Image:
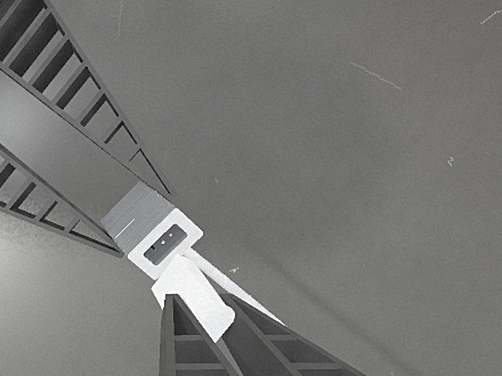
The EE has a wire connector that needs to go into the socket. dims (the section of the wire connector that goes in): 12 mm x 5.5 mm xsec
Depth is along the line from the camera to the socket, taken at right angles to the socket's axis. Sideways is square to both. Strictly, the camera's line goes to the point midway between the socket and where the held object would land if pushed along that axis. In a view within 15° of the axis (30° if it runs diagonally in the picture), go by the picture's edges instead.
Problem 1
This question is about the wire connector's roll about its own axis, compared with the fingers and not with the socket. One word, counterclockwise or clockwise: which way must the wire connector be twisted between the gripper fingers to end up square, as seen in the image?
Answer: counterclockwise
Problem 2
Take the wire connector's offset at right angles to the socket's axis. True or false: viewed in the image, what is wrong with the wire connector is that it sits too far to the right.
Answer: False
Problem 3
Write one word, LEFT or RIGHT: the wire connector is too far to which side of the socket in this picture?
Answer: LEFT
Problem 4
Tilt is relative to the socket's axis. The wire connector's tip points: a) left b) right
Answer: b
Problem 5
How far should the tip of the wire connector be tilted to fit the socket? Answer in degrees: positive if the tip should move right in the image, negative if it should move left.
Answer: -6°
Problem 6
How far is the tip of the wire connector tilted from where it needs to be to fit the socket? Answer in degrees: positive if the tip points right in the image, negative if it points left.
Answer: +6°
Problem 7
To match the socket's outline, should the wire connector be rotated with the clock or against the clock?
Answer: with
